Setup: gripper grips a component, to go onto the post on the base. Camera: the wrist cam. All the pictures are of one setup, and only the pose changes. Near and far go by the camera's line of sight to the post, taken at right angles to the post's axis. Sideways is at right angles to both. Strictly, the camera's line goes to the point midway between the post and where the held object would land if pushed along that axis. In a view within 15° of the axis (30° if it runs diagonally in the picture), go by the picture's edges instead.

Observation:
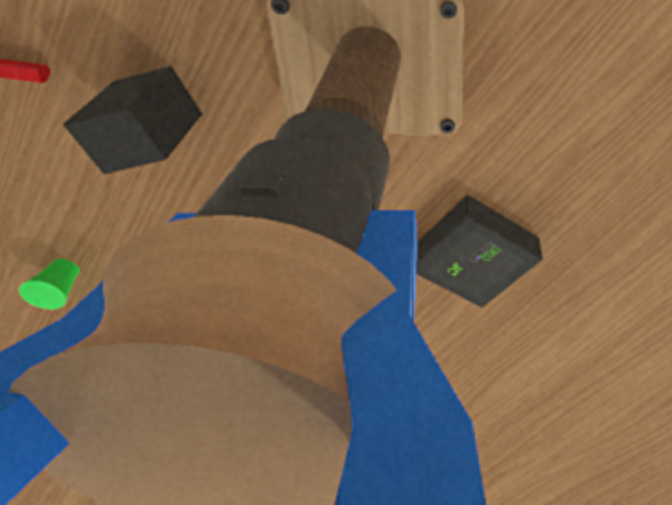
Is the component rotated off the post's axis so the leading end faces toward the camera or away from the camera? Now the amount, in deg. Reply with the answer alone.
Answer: Toward, 1°
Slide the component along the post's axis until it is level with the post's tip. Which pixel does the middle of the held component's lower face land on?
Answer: [341, 132]

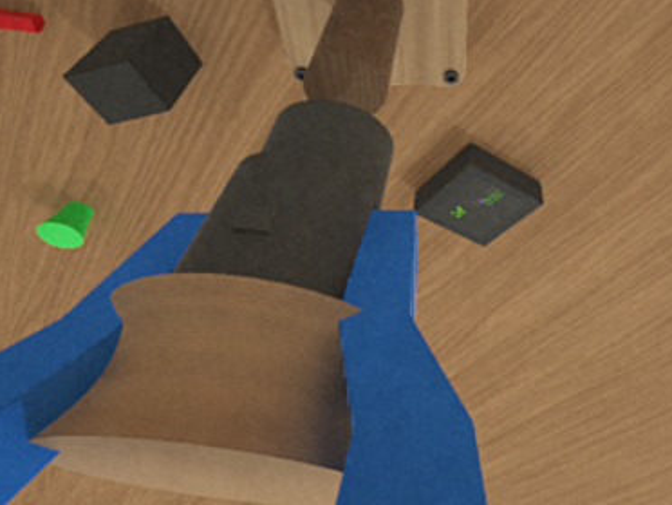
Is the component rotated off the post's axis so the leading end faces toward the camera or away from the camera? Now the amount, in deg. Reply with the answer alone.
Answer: Toward, 8°
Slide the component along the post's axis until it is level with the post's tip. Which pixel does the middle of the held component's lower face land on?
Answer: [347, 98]
